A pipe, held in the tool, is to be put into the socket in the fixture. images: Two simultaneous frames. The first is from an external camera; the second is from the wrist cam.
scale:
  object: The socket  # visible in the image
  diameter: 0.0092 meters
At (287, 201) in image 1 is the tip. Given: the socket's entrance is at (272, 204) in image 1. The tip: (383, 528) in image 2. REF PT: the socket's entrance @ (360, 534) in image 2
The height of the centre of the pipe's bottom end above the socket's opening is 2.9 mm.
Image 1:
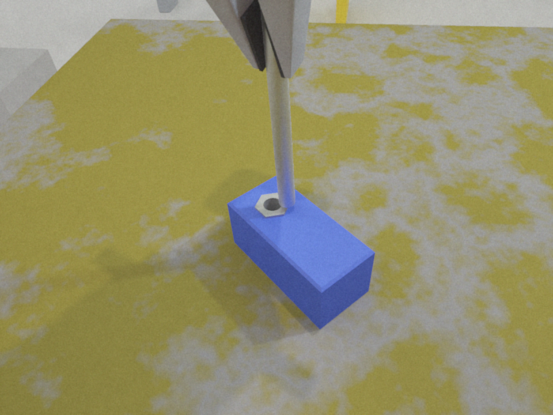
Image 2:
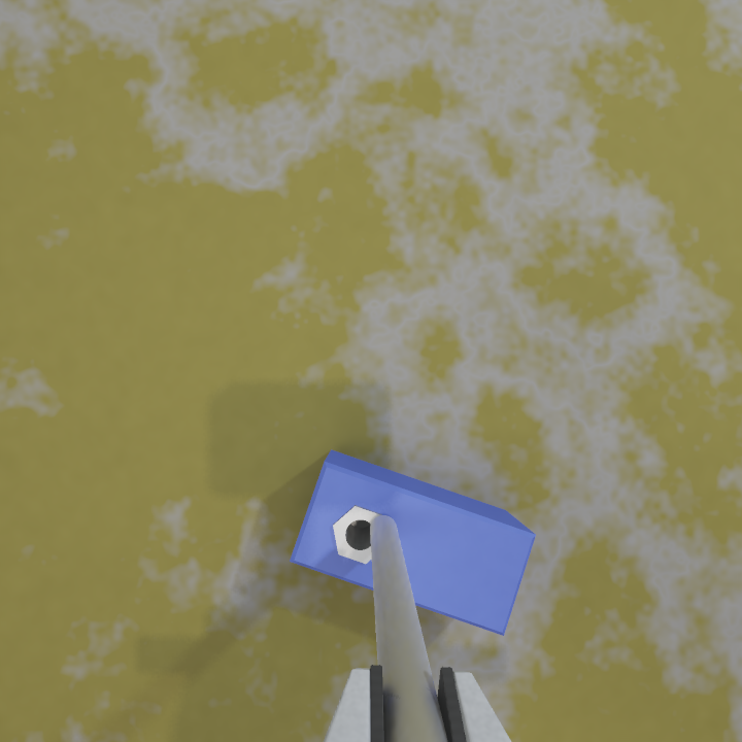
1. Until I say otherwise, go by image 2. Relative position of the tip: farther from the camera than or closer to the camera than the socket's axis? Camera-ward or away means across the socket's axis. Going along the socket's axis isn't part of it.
Closer
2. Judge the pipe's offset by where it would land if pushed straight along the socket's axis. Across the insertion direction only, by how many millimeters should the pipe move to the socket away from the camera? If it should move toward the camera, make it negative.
+2.3 mm
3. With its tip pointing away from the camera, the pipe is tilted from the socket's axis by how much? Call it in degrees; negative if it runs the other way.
-2
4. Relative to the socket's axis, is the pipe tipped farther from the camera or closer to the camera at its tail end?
Farther
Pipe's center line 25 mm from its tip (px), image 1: (284, 163)
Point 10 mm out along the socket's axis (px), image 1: (271, 189)
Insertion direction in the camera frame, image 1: [0.05, 0.70, 0.71]
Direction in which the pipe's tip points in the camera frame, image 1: [0.07, 0.67, 0.74]
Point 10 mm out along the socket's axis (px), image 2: (360, 545)
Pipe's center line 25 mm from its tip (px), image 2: (388, 562)
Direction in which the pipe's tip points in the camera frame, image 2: [-0.02, 0.01, 1.00]
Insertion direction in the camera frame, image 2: [-0.02, 0.05, 1.00]
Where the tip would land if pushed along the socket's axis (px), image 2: (382, 525)
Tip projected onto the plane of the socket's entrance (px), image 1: (287, 205)
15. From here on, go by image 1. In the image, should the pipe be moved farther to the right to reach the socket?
No
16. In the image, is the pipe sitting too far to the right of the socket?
Yes
